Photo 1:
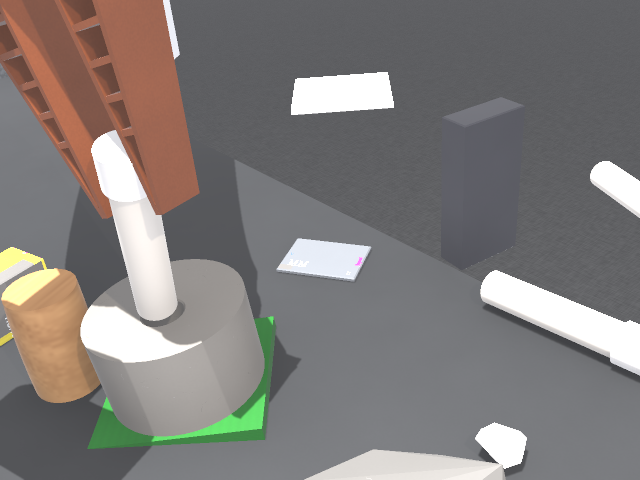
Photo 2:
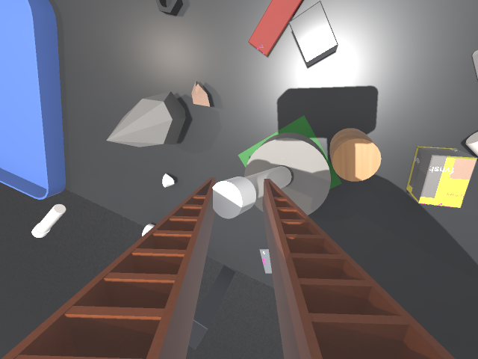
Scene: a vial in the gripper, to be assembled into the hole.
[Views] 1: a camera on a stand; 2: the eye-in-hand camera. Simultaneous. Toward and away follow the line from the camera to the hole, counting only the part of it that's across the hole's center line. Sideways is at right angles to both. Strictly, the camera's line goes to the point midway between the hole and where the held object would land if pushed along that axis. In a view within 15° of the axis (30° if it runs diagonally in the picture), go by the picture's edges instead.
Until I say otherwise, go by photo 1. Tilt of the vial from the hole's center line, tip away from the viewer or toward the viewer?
away
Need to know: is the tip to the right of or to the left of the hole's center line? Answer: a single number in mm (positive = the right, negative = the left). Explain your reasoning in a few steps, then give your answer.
Tip at (157, 306), hole at (162, 312)
Gap along the axis ≈ 3.9 mm
Pushed straight in, it lands at (160, 314)
Its miss has a component of 3.1 px to the left
Scale that way ≈ 2.59 px/mm
Offset = 3.1 / 2.59 = 1.2 mm
Answer: -1.2
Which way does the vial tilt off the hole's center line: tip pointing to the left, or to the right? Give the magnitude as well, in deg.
left, 5°
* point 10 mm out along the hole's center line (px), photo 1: (155, 291)
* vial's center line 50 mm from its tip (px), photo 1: (137, 213)
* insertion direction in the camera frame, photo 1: [0.17, 0.84, 0.51]
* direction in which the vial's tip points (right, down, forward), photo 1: [-0.02, 0.71, 0.71]
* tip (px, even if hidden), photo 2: (281, 176)
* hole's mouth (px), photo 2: (282, 176)
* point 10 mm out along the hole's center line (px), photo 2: (281, 180)
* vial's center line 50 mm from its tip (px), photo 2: (252, 188)
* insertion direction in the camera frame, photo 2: [0.24, -0.29, 0.93]
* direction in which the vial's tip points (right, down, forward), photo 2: [0.50, -0.16, 0.85]
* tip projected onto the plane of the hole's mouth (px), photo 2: (282, 174)
